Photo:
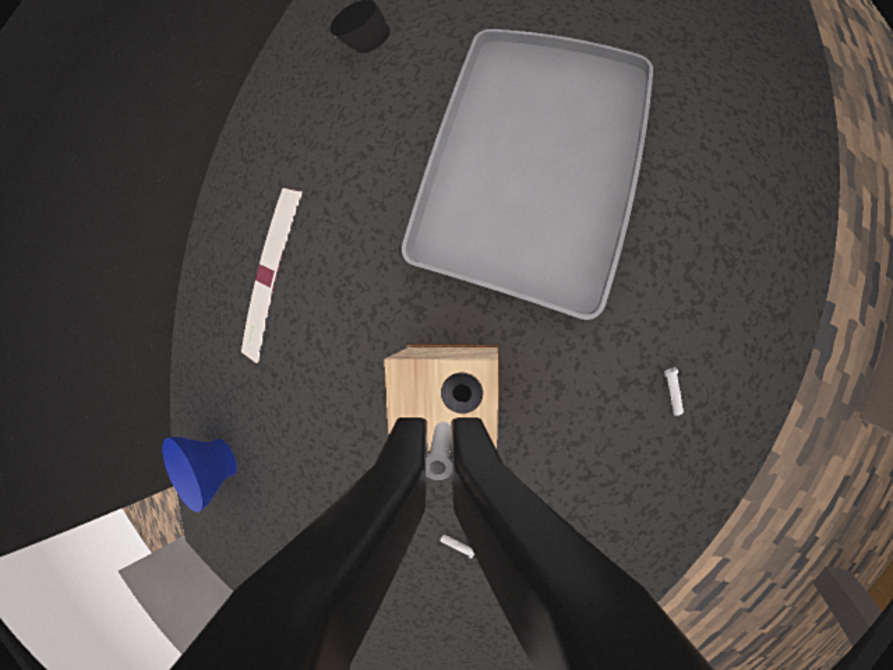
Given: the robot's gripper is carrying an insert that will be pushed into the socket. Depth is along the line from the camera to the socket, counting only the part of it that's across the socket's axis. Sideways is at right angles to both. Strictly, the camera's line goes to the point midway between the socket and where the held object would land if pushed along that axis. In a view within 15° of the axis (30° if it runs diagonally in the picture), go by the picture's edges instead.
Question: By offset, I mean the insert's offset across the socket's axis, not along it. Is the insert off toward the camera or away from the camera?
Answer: away from the camera

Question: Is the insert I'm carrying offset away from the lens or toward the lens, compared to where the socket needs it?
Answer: It's offset away from the lens.

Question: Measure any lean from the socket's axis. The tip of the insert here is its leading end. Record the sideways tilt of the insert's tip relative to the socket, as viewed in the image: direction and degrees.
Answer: Left, 6°

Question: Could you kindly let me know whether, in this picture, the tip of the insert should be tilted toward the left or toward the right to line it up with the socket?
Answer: The tip should be tilted toward the right.

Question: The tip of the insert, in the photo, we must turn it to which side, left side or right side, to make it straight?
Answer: right

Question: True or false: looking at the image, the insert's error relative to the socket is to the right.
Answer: False
